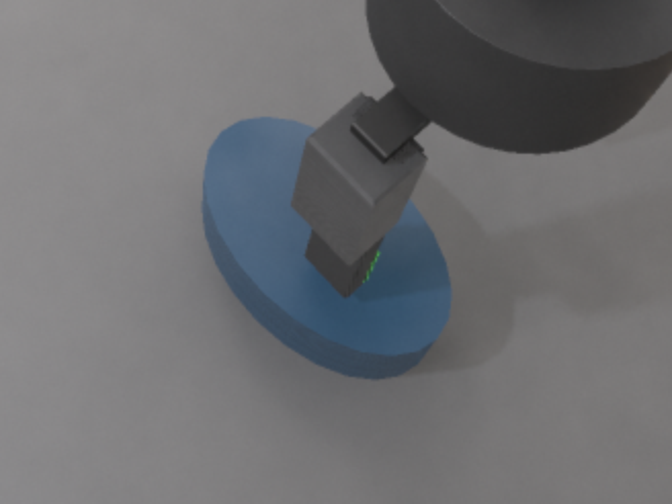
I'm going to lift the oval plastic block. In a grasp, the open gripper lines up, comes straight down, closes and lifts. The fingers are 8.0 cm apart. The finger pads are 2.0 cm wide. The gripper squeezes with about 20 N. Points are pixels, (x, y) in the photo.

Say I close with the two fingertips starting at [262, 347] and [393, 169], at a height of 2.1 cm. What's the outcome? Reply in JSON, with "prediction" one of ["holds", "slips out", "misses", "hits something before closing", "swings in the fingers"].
{"prediction": "holds"}
